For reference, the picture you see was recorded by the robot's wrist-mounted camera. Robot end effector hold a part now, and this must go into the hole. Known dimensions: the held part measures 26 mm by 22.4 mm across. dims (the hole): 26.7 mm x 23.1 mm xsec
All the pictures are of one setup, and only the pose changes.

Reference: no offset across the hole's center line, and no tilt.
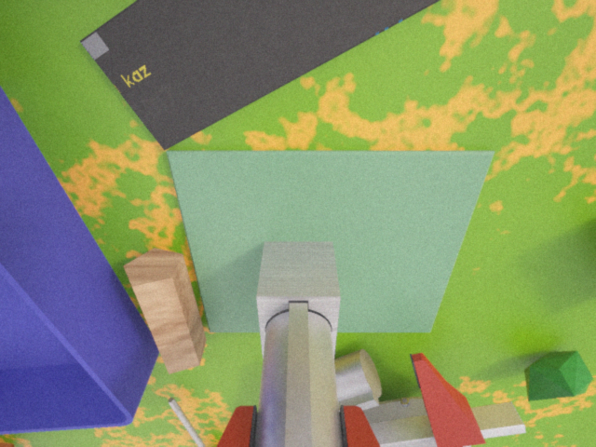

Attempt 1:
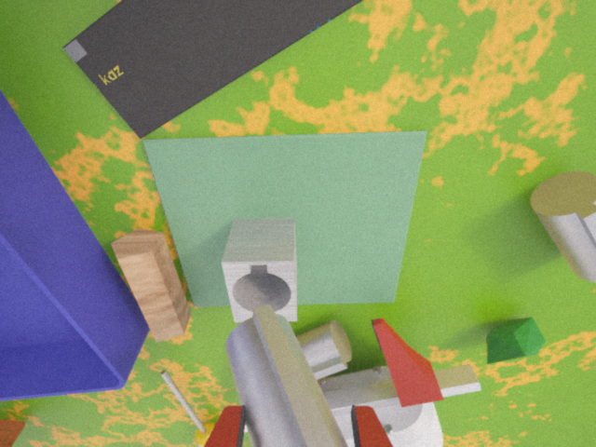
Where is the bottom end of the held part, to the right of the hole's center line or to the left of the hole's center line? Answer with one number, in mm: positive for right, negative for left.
0.7
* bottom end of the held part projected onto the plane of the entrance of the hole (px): (264, 290)
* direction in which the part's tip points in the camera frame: [-0.39, -0.53, 0.75]
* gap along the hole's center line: 21.4 mm

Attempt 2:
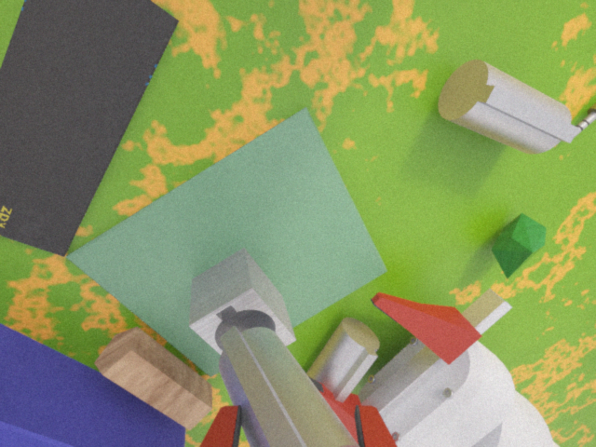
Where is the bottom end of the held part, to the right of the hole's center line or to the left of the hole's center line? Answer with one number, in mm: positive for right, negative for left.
0.7
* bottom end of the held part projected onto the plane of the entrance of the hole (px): (246, 327)
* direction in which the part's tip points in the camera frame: [-0.47, -0.28, 0.84]
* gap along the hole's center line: 13.8 mm

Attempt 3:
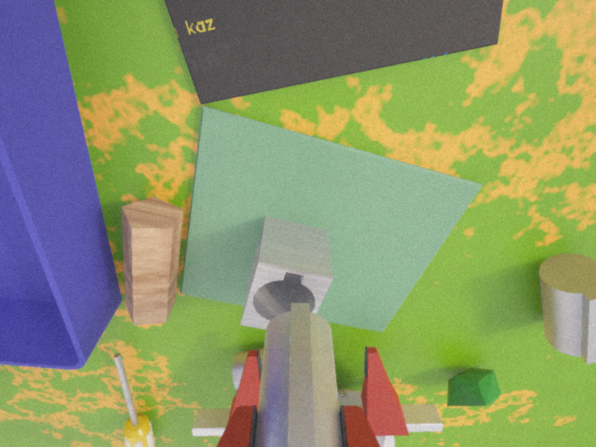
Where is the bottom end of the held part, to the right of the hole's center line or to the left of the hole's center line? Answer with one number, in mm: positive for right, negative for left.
5.3
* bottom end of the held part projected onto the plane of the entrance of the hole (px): (298, 306)
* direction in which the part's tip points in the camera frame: [0.00, -0.56, 0.83]
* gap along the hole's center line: 11.8 mm

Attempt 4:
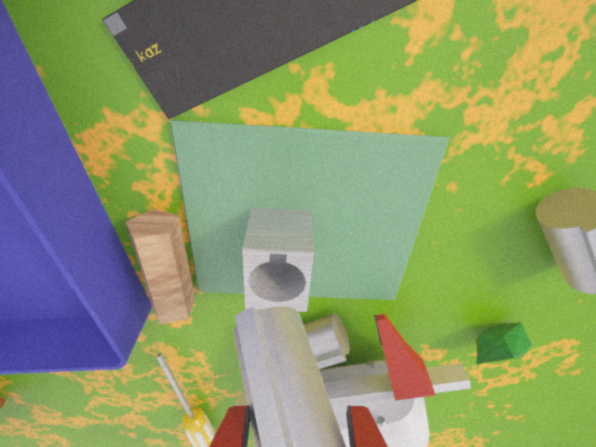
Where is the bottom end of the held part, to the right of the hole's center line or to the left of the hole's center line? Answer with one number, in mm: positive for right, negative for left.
-2.2
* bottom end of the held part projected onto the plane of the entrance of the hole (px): (272, 273)
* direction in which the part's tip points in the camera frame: [-0.31, -0.68, 0.66]
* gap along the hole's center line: 24.9 mm

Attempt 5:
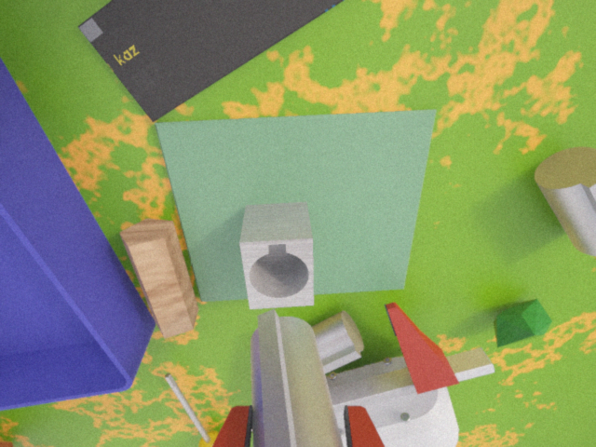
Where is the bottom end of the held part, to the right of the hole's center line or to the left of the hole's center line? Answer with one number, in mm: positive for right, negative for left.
1.0
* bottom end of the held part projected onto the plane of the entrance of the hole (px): (282, 295)
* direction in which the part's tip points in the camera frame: [-0.15, -0.45, 0.88]
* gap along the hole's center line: 22.5 mm

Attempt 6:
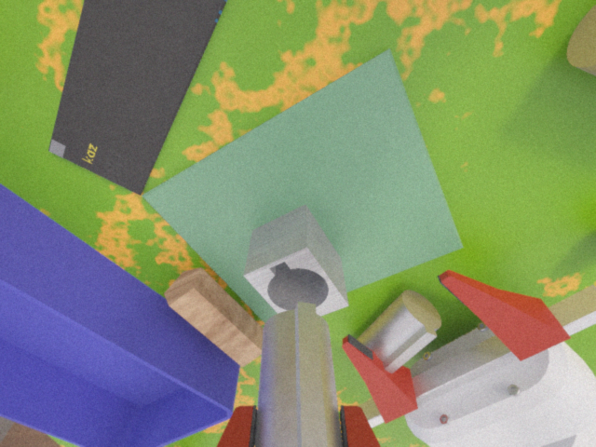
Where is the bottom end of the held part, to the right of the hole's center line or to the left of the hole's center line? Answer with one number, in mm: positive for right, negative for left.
-0.6
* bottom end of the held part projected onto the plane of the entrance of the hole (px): (296, 295)
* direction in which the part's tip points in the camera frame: [-0.02, -0.59, 0.81]
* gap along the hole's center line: 16.1 mm

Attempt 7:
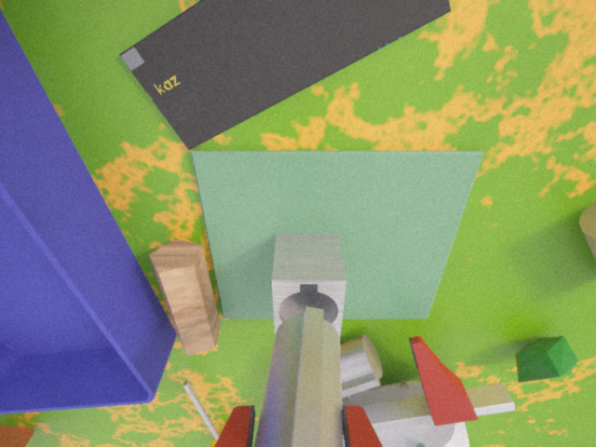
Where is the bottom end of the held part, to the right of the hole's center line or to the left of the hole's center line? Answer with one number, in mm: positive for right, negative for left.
-0.6
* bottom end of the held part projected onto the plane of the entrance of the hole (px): (306, 309)
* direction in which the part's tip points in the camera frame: [0.09, -0.47, 0.88]
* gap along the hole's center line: 13.6 mm
